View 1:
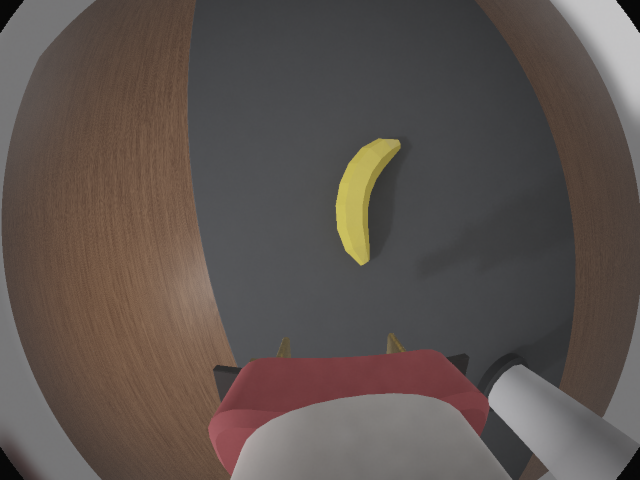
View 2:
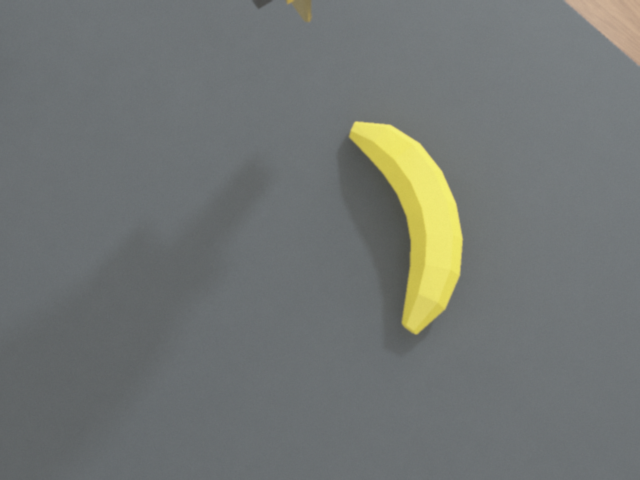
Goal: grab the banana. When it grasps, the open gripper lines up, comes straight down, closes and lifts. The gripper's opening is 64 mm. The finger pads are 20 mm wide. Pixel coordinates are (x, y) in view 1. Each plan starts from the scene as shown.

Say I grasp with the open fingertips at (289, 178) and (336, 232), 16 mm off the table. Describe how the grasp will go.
A finger hits the banana on the way in.

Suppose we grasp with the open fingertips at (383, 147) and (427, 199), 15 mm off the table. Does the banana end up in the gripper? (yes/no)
no

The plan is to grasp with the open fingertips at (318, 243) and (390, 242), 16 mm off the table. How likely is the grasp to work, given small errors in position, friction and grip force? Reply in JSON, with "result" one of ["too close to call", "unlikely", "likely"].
{"result": "too close to call"}
